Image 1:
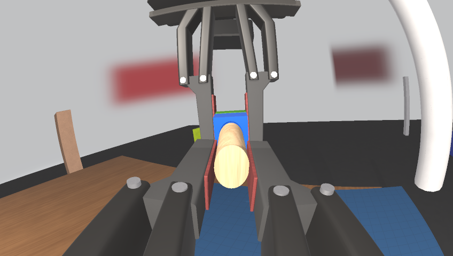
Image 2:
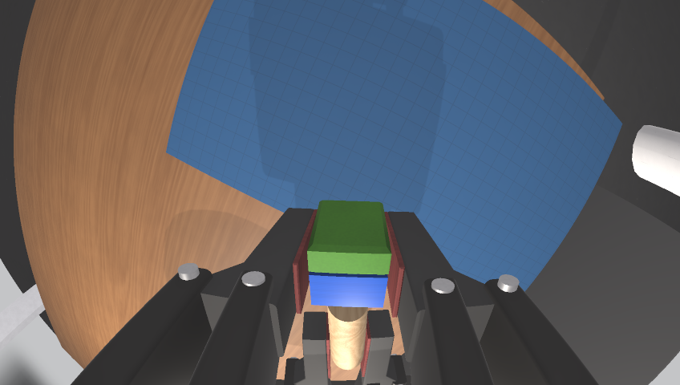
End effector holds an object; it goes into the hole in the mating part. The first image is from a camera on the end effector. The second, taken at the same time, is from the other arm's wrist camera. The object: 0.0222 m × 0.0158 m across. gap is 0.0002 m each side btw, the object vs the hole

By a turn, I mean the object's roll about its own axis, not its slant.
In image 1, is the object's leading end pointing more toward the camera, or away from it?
away

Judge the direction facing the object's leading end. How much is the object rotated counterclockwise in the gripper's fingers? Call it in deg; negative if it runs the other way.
-1
